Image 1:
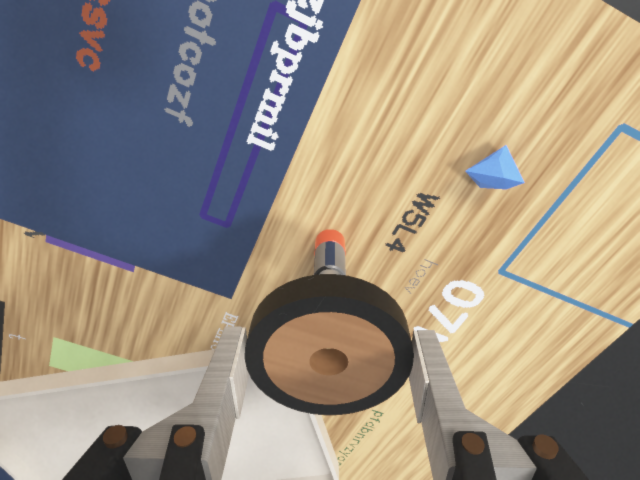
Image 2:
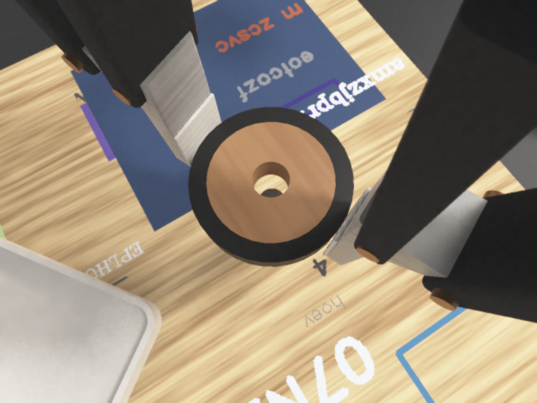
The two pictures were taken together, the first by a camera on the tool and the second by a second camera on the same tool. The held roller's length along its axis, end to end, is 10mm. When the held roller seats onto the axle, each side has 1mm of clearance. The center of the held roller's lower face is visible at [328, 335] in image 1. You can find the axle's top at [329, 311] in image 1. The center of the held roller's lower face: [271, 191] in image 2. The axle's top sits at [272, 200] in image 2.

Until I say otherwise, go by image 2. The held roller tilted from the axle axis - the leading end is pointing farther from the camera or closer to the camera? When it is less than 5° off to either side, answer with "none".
none
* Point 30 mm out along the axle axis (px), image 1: [328, 386]
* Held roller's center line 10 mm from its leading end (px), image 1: [328, 360]
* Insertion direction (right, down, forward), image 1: [0.02, -0.52, 0.85]
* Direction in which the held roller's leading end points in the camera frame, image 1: [0.02, -0.53, 0.85]
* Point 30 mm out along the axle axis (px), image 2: [271, 166]
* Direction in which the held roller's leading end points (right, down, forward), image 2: [0.01, 0.30, 0.96]
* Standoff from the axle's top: 11 mm
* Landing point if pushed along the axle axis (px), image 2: [271, 201]
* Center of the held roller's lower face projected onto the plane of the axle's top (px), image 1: [329, 312]
